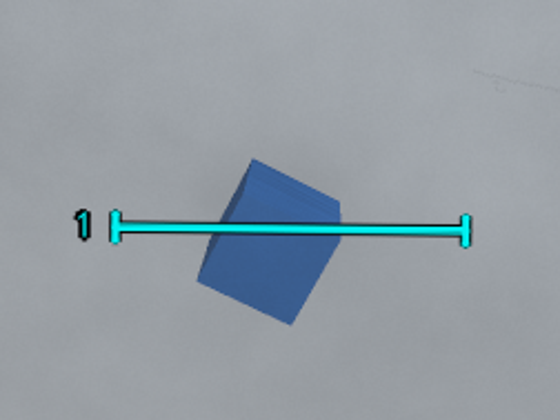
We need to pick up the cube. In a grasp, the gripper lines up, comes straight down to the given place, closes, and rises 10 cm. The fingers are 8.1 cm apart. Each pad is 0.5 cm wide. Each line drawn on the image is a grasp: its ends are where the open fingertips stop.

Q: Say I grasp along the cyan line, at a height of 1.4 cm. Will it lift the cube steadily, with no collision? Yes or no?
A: Yes
